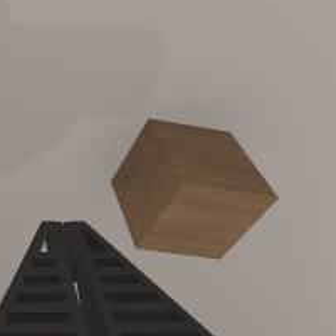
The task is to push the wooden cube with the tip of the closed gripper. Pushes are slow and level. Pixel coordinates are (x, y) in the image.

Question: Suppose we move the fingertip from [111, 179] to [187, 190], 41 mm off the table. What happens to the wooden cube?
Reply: It slides, and turns clockwise by about 20° (seen from above).

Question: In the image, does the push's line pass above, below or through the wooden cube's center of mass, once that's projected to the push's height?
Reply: Above it

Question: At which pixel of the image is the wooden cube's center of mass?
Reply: [184, 188]

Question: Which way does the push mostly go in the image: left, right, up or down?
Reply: right
